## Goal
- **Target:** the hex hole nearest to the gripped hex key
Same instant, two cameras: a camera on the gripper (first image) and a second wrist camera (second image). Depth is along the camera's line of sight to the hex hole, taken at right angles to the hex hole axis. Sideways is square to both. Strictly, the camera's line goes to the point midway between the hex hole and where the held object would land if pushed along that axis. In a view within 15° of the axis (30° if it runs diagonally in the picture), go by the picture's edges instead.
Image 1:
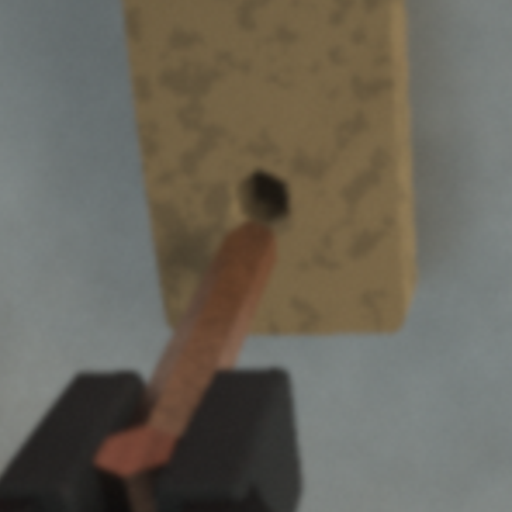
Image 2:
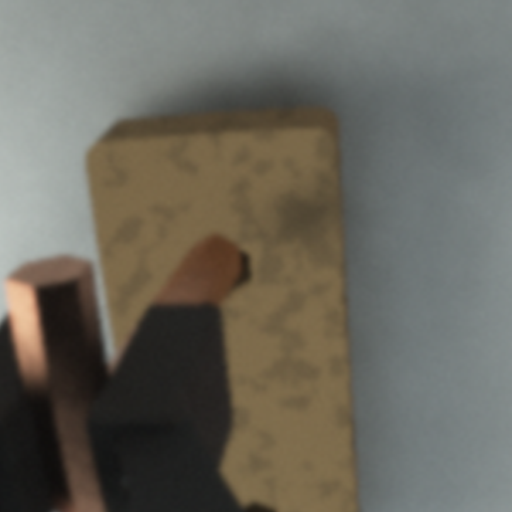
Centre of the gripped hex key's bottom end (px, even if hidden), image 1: x=252, y=244
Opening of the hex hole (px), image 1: x=260, y=199
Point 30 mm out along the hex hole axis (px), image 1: x=187, y=287
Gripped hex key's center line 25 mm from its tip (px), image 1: x=211, y=331
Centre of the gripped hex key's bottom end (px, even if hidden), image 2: x=217, y=256
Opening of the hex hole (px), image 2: x=226, y=269
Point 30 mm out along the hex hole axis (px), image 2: x=193, y=369
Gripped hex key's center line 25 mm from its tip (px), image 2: x=167, y=334
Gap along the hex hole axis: 5.7 mm
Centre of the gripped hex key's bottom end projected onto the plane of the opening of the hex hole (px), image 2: x=223, y=241
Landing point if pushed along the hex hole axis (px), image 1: x=264, y=229
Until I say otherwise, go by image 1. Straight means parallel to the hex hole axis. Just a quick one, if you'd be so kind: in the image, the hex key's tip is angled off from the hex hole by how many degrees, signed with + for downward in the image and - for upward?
-1.8°
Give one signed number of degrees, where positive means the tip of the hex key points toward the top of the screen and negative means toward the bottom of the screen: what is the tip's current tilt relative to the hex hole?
1.8
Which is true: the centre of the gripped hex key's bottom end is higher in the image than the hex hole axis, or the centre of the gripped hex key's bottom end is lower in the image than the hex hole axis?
Lower
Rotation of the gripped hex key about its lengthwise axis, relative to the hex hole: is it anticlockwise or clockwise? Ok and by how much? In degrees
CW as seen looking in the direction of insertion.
0.6° clockwise
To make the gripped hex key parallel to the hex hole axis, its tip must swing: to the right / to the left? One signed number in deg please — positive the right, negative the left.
4.9
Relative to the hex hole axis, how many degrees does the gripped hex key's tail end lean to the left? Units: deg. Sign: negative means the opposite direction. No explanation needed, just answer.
-4.9
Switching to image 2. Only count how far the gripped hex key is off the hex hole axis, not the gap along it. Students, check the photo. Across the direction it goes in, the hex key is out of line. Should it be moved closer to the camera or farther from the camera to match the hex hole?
Farther
